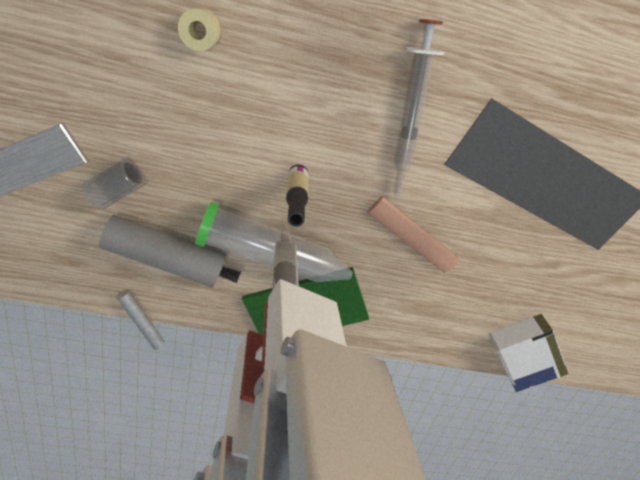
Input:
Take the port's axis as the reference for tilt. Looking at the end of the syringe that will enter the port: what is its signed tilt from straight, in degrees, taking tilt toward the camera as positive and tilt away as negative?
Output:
-2°
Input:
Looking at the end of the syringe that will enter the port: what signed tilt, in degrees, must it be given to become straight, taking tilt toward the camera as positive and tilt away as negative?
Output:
2°
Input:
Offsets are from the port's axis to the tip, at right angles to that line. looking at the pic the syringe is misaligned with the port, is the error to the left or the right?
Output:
to the left
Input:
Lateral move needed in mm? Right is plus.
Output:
5 mm
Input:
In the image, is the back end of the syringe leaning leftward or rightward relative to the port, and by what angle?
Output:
Rightward, 2°
